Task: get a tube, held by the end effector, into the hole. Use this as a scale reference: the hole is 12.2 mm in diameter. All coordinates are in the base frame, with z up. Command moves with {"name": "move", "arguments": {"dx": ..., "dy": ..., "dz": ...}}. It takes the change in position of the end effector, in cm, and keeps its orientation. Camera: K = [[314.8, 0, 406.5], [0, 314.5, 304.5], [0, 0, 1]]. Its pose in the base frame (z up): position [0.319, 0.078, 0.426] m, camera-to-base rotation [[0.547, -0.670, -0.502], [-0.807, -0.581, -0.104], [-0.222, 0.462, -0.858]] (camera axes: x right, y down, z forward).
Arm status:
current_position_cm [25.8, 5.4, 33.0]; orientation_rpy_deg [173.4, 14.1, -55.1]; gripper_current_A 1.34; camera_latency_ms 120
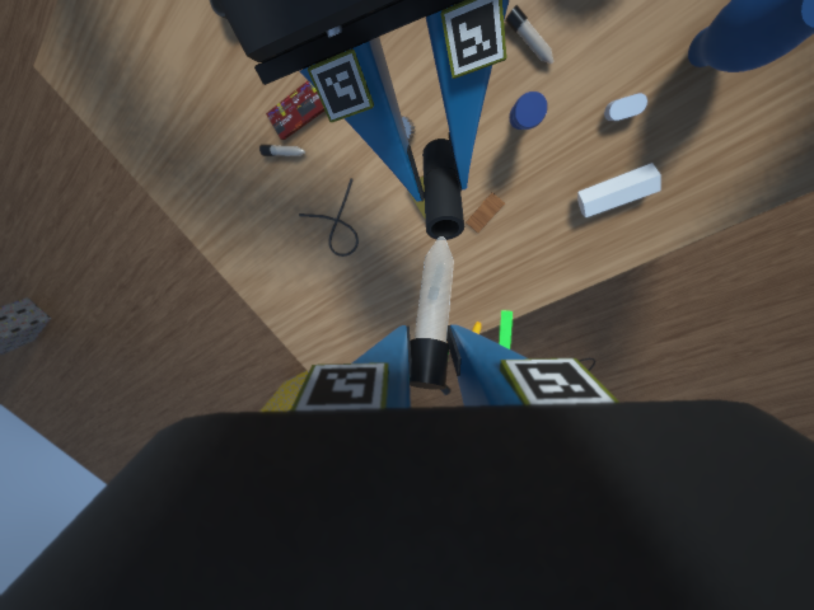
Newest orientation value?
[173.4, 14.1, -55.1]
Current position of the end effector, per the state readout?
[25.8, 5.4, 33.0]
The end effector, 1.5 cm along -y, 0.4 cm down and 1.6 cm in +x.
{"name": "move", "arguments": {"dx": 1.6, "dy": -1.5, "dz": -0.4}}
